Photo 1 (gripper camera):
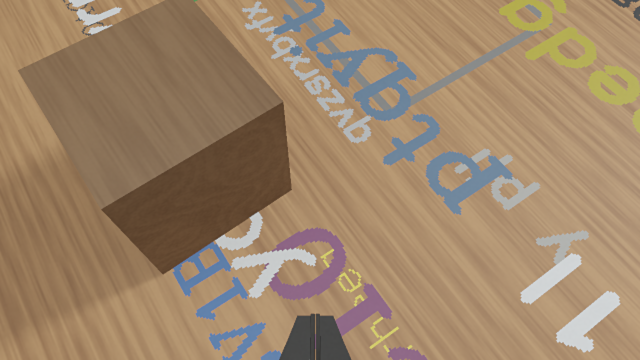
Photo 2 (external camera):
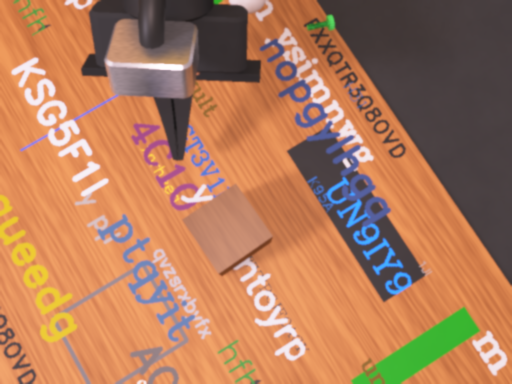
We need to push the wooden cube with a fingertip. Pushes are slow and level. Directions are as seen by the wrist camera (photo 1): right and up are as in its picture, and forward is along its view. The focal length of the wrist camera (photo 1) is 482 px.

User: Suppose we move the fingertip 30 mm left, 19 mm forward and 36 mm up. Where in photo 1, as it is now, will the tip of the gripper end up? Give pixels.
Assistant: (198, 169)

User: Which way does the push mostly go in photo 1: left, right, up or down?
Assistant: up

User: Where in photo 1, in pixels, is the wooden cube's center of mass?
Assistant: (173, 138)

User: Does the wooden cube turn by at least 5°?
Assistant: No

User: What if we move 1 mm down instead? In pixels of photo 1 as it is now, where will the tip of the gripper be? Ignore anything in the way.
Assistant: (315, 336)

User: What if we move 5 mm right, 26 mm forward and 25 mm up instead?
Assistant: (336, 209)
